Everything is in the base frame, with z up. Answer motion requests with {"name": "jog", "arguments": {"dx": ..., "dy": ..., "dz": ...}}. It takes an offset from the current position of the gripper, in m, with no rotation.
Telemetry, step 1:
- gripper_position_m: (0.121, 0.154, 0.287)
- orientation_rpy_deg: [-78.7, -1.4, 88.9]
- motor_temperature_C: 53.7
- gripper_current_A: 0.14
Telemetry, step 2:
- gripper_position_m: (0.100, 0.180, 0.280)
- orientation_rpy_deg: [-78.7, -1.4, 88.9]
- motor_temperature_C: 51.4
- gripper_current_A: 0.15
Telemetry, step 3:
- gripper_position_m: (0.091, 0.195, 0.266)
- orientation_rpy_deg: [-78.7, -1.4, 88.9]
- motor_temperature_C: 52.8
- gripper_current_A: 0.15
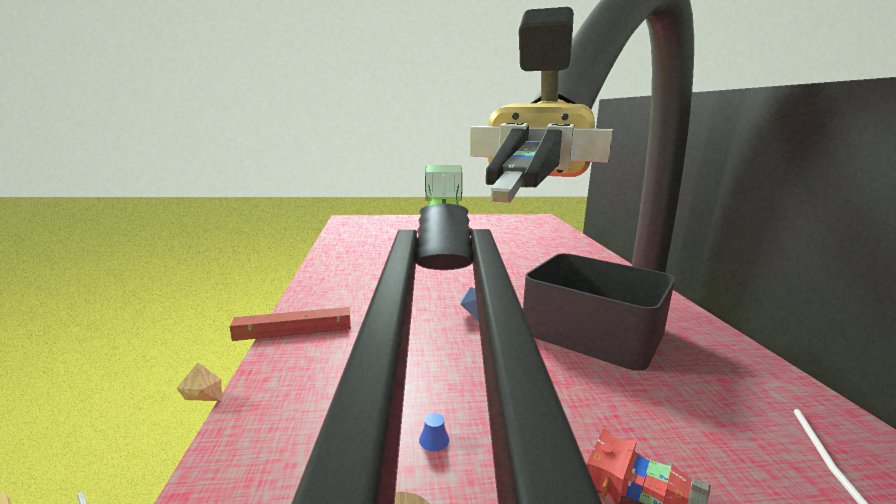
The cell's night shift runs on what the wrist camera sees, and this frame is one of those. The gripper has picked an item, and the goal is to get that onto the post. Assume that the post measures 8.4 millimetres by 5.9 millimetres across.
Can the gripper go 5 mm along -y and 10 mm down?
{"name": "jog", "arguments": {"dx": 0.000, "dy": -0.005, "dz": -0.010}}
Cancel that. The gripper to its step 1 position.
{"name": "jog", "arguments": {"dx": 0.030, "dy": -0.041, "dz": 0.021}}
